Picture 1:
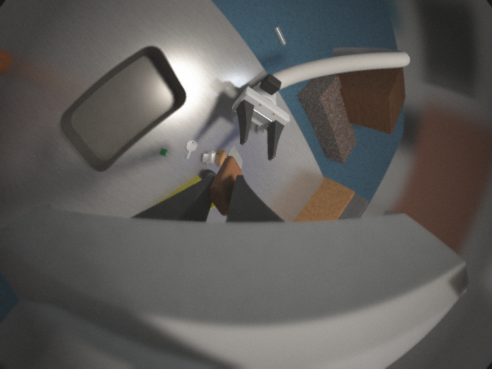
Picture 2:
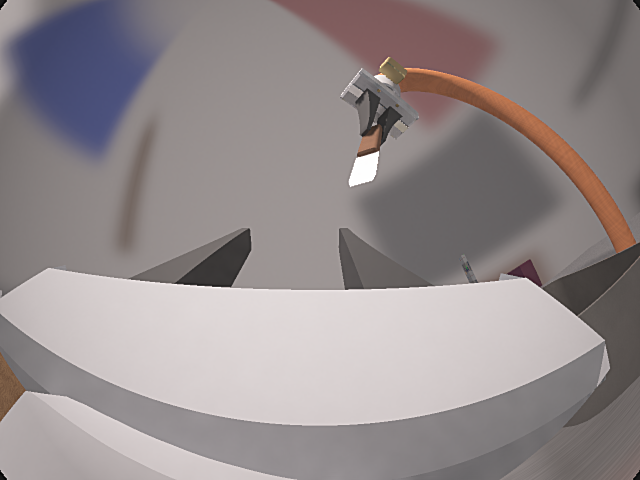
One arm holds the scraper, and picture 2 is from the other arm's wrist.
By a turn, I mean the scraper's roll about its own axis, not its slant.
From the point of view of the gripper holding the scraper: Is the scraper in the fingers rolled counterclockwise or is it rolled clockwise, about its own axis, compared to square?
Counterclockwise

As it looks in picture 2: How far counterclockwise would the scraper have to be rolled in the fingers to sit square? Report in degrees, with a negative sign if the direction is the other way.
29

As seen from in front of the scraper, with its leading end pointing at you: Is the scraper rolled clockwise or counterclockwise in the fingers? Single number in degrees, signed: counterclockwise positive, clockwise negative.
-29

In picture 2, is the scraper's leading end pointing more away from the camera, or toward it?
Toward

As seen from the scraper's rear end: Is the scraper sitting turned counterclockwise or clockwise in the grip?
Counterclockwise
